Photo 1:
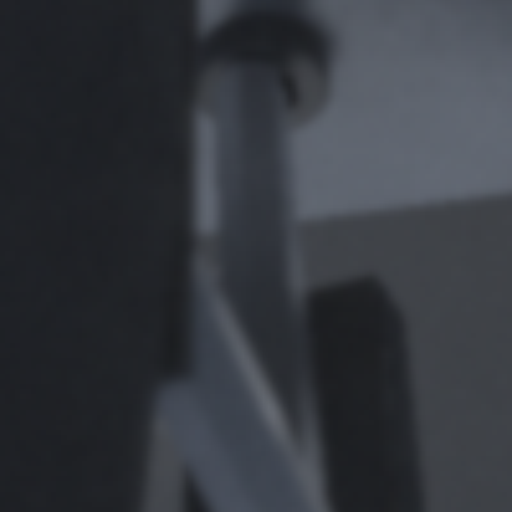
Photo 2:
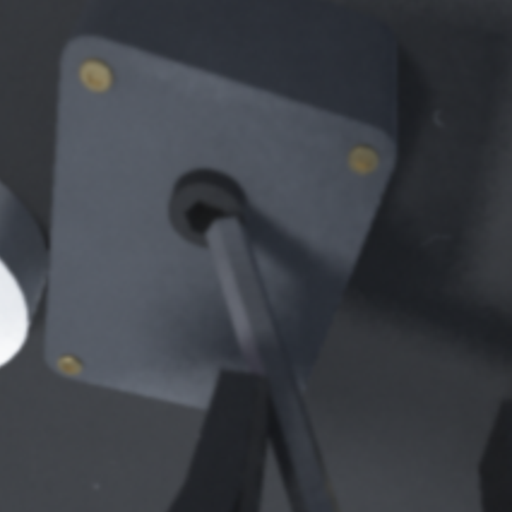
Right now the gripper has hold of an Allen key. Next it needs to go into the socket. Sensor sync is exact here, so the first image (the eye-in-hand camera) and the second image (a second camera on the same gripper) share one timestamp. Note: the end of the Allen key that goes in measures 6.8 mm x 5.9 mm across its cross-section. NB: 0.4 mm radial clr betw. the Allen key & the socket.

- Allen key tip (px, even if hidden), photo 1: (250, 88)
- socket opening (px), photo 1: (263, 94)
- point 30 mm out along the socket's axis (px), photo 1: (268, 345)
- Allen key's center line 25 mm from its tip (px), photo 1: (257, 210)
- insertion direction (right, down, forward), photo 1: [0.00, -0.78, 0.62]
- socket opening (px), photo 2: (206, 219)
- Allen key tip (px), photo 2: (225, 229)
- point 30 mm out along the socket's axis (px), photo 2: (179, 342)
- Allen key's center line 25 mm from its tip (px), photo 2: (263, 347)
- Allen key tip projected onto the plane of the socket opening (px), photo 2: (226, 221)
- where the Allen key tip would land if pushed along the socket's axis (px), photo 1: (250, 71)
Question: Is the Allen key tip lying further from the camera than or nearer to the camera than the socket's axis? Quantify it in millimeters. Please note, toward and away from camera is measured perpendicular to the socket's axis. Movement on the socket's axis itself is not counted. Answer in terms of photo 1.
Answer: 3 mm nearer
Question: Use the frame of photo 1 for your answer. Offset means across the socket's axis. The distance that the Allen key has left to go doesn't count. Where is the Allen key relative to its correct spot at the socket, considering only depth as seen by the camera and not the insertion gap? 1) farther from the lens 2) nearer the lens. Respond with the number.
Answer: 2
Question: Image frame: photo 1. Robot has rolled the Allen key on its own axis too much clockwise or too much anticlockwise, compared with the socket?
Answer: anticlockwise
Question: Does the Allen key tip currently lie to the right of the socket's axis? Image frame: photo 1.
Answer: no
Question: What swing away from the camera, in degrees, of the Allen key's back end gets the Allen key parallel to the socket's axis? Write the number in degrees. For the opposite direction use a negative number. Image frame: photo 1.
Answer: +22
